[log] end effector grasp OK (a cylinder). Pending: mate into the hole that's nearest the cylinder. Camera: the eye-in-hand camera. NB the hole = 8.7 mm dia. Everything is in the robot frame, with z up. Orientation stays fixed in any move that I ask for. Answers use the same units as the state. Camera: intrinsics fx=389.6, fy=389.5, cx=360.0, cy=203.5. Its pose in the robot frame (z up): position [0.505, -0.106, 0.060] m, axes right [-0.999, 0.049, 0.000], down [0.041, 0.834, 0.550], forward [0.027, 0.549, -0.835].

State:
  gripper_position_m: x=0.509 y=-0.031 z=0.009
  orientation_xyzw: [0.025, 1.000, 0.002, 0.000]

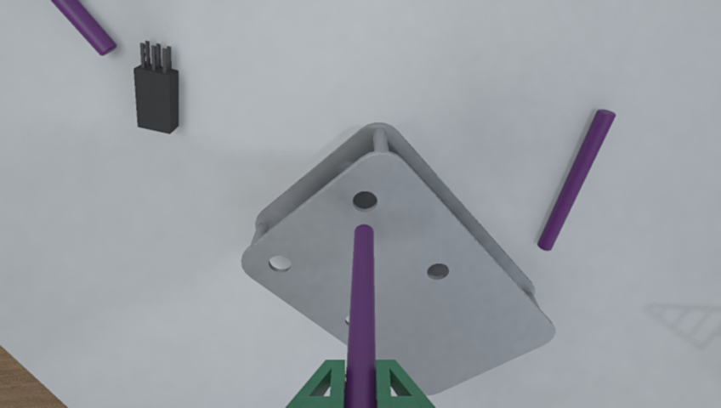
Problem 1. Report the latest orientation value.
[0.025, 1.000, 0.002, 0.000]
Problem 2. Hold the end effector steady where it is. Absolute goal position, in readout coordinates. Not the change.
x=0.509 y=-0.031 z=0.009
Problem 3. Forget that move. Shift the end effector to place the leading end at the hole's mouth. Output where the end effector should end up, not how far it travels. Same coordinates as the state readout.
x=0.508 y=-0.036 z=-0.002
